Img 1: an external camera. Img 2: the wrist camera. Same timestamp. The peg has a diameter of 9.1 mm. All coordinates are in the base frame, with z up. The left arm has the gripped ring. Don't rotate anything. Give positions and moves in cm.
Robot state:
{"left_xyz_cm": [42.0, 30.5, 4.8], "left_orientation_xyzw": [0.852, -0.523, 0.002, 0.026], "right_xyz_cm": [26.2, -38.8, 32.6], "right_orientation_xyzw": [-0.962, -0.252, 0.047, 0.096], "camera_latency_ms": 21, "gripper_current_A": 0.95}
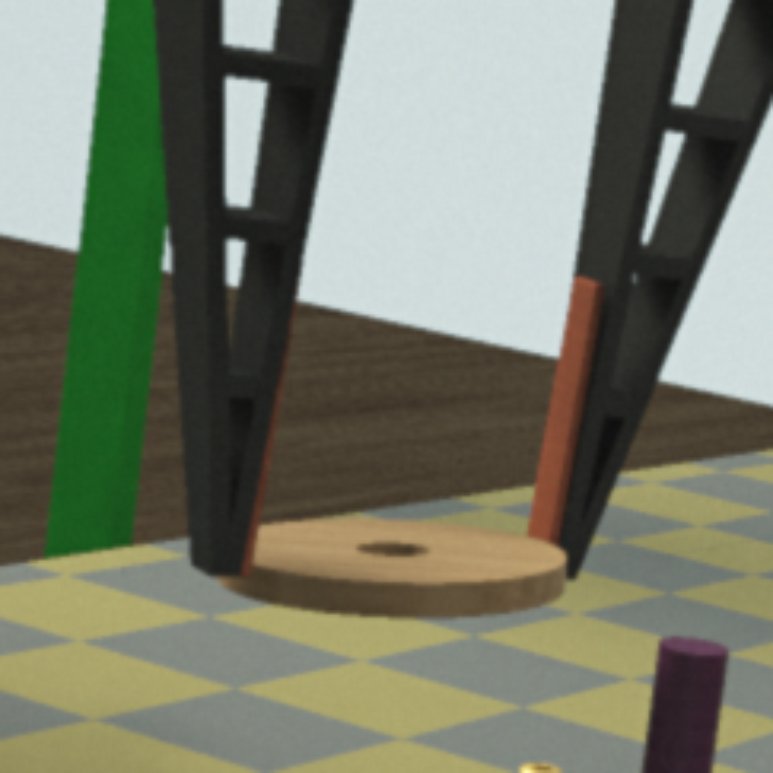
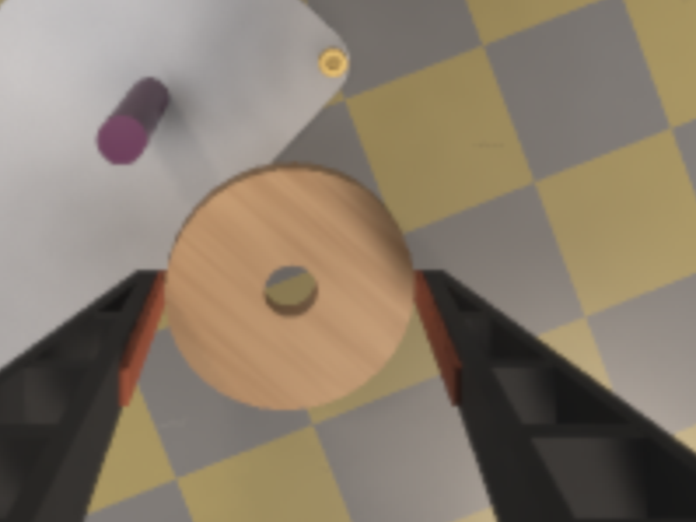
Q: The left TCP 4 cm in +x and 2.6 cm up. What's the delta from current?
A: [4.0, 0.0, 2.6]
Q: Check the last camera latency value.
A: 21 ms
